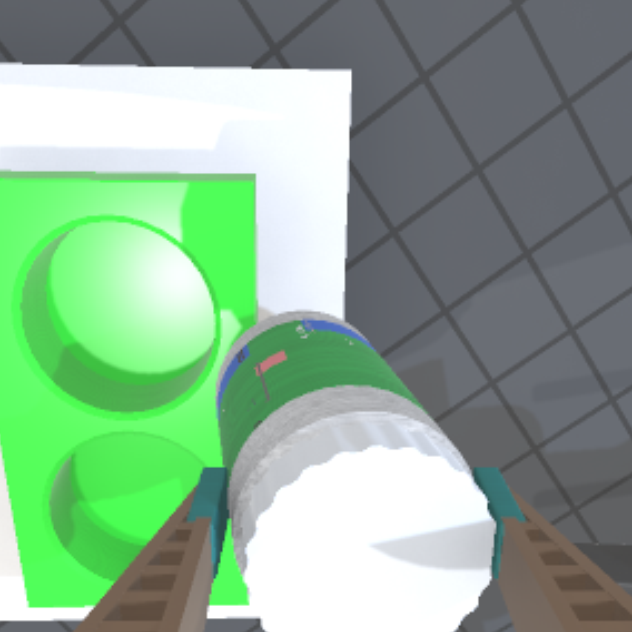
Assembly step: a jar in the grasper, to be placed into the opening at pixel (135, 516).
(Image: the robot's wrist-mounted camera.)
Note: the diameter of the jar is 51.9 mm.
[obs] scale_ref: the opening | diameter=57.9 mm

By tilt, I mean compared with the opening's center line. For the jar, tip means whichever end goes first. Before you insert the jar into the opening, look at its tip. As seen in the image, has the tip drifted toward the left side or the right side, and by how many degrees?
The left side, 6 degrees
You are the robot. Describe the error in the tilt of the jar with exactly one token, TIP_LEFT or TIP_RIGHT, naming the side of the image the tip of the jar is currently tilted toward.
TIP_LEFT
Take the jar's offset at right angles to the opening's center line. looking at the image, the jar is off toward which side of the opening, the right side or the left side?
the right side
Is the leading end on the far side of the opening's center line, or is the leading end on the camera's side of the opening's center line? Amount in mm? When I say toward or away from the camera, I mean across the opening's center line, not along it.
55.1 mm to the camera's side
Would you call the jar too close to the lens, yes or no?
Yes
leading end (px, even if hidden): [299, 393]
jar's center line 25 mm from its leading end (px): [312, 422]
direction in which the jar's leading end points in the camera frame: [-0.15, -0.43, 0.89]
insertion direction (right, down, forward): [-0.04, -0.43, 0.90]
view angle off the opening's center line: 30°
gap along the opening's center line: 5.0 mm
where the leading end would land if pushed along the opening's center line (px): [299, 387]
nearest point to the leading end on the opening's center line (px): [133, 523]
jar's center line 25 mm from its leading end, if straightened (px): [302, 422]
